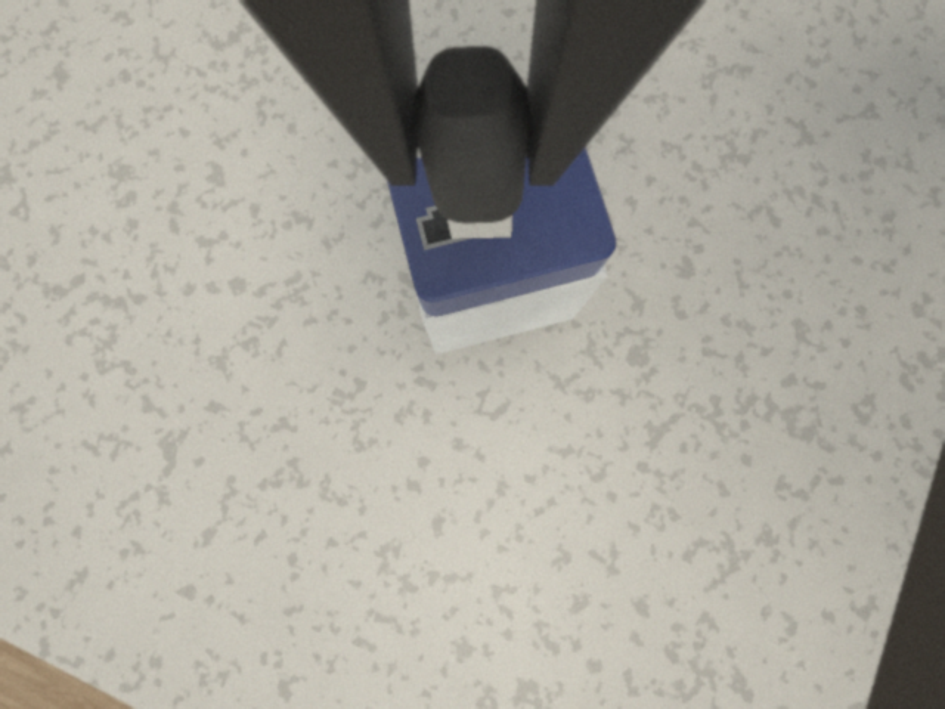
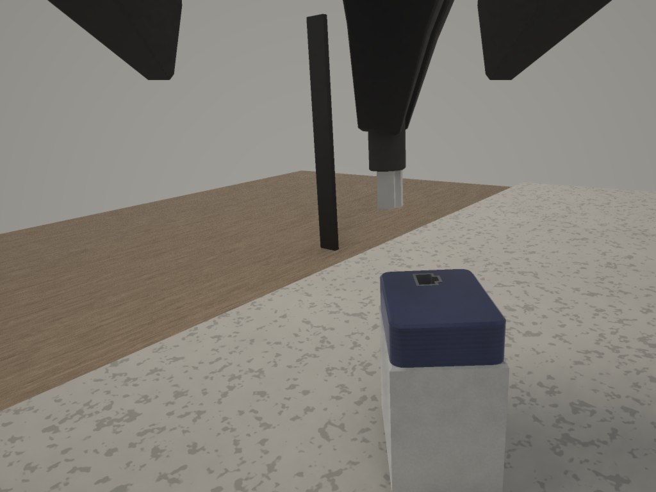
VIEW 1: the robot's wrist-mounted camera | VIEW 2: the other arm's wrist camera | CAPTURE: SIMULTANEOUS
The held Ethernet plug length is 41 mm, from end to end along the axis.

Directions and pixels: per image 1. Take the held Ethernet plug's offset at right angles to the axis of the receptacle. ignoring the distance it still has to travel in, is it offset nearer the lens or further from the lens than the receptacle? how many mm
nearer the lens, 14.2 mm
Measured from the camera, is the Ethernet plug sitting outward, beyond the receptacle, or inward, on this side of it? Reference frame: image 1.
Inward
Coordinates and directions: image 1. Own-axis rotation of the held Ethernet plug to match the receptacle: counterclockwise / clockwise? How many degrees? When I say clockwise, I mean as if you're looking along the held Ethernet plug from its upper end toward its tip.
counterclockwise, 14.9°
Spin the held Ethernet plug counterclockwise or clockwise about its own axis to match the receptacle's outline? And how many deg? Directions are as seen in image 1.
counterclockwise, 14.9°
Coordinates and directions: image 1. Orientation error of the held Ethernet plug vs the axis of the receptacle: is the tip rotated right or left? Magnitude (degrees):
right, 3.2°
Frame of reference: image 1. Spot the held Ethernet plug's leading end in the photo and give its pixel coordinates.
[481, 222]
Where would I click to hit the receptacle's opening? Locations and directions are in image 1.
[445, 227]
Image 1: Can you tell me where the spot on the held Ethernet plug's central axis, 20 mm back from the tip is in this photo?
[476, 171]
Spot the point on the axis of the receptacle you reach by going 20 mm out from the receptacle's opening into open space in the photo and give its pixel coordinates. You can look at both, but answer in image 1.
[441, 191]
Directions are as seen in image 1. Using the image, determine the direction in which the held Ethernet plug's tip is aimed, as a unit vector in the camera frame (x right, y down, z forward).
[0.06, 0.15, 0.99]
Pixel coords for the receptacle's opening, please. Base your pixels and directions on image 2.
[425, 279]
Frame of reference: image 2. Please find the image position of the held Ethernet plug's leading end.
[388, 206]
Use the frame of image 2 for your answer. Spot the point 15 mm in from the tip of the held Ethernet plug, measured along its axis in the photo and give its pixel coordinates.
[387, 169]
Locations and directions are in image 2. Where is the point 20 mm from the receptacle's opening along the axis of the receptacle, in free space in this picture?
[425, 234]
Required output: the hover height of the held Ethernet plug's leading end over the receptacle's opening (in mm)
34.0 mm
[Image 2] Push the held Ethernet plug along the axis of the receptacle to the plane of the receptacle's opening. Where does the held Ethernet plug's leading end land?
[390, 285]
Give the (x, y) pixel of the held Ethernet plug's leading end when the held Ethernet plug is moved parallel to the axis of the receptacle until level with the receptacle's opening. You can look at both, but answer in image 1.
[479, 276]
